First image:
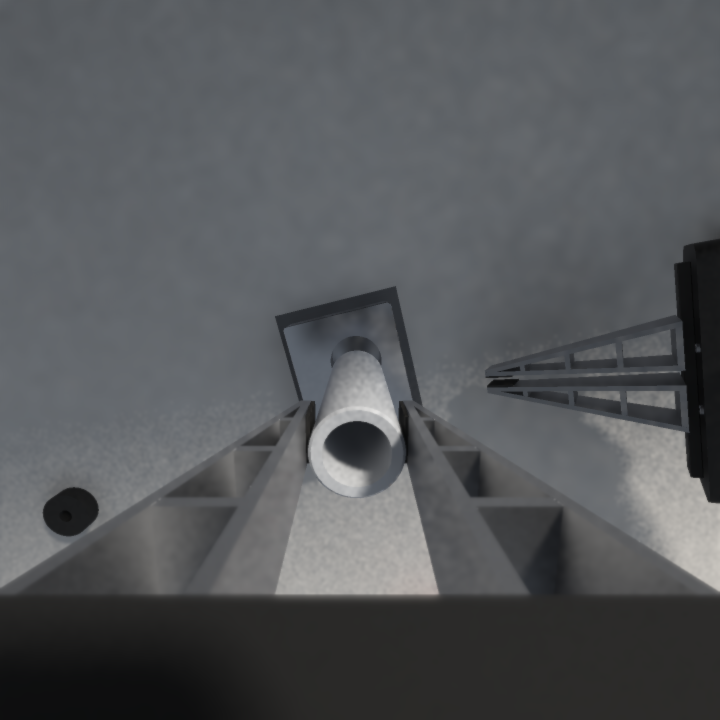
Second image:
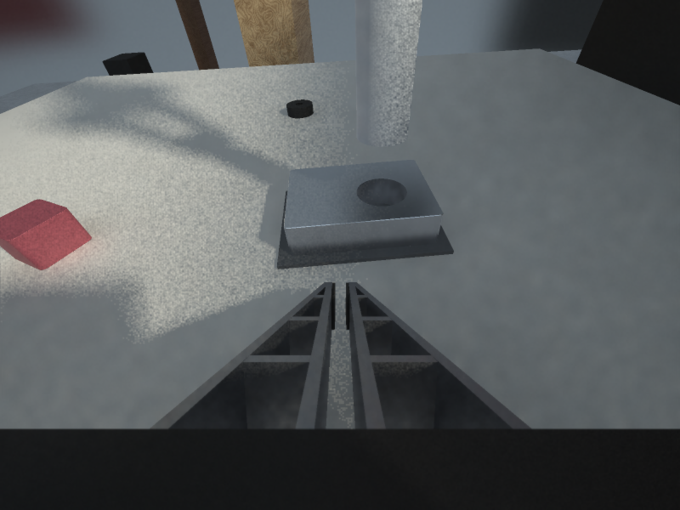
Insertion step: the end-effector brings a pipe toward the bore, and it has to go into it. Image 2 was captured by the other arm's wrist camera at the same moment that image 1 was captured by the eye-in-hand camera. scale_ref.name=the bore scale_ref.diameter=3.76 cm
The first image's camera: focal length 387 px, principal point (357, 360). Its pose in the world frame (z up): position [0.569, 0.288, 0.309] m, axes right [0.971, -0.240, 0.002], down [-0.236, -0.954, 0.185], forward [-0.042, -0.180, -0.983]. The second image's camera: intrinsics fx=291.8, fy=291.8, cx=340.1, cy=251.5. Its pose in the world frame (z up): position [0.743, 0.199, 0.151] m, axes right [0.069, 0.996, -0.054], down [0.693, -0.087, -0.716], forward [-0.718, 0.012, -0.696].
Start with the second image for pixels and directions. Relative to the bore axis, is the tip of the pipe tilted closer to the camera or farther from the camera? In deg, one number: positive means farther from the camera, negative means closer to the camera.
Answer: 0
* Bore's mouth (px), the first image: (356, 361)
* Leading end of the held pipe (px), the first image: (357, 376)
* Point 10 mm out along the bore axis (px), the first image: (356, 363)
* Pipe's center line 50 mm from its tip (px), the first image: (357, 398)
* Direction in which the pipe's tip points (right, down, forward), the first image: [0.00, -0.18, 0.98]
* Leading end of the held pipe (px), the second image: (381, 135)
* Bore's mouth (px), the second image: (381, 191)
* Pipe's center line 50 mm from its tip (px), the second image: (386, 42)
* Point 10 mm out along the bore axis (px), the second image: (382, 179)
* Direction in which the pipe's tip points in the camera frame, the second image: [0.05, 0.72, 0.70]
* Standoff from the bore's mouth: 42 mm
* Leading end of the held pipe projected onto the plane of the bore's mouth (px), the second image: (379, 191)
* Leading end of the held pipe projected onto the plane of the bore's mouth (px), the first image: (356, 363)

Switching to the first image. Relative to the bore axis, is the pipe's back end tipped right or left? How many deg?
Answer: 0°
